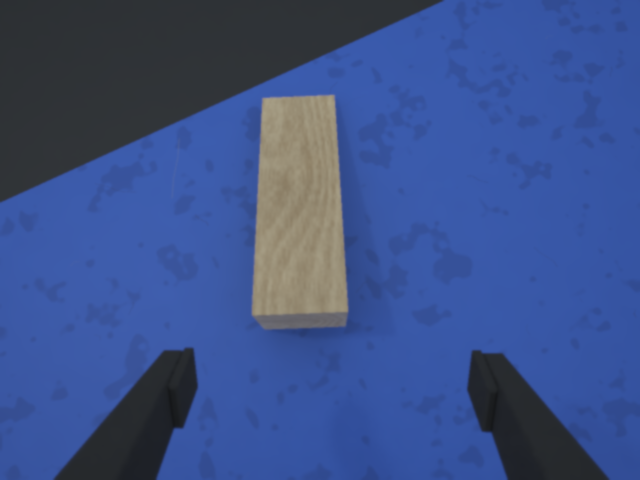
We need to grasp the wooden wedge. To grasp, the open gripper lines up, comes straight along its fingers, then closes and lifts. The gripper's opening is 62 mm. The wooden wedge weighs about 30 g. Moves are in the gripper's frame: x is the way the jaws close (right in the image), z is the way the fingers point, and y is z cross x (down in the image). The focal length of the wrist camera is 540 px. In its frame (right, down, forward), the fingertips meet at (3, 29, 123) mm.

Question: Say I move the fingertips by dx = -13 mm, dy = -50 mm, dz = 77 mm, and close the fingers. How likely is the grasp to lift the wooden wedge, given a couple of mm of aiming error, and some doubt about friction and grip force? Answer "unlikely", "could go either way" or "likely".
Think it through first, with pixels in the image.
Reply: Open fingertips: (196, 94) and (388, 94)
Their height above the table: 44 mm
Way in: clear.
Between the pads: nothing. They close 32 mm to the side of it.
Answer: unlikely
